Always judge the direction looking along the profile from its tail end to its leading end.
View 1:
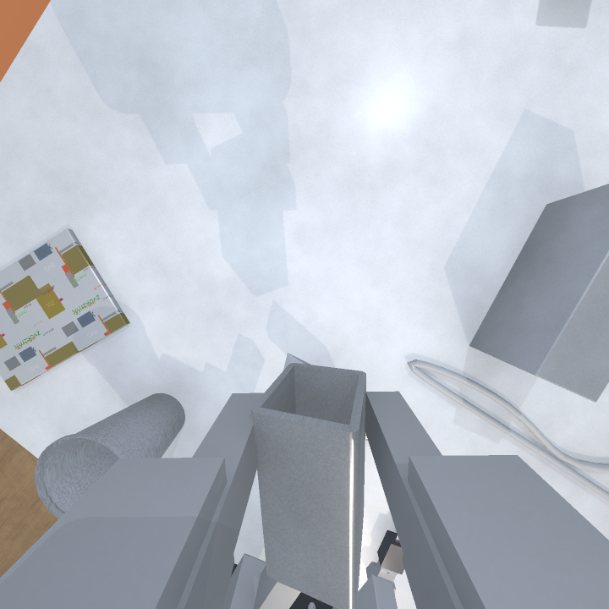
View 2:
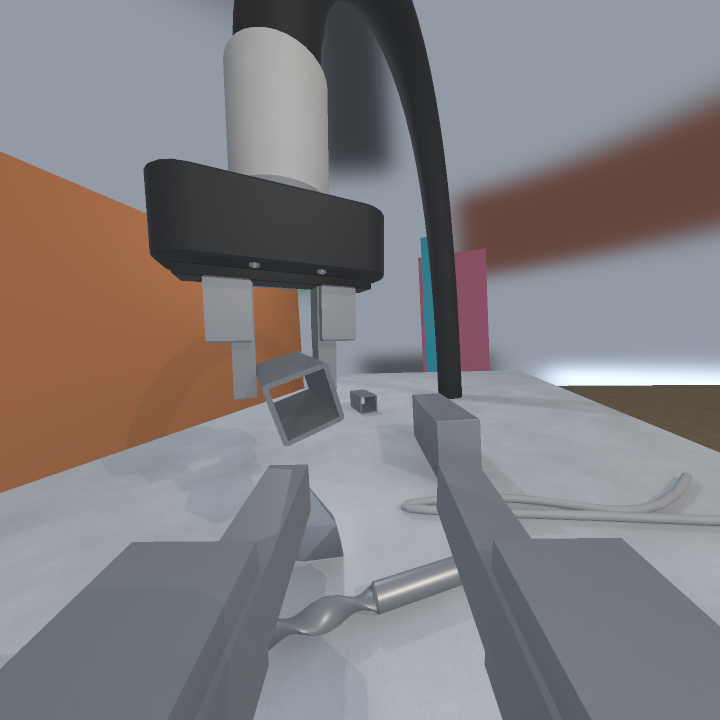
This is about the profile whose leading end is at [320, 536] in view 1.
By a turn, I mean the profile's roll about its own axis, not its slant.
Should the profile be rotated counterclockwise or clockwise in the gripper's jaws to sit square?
Counterclockwise

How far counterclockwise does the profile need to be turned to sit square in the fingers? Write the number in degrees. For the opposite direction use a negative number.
+17.1
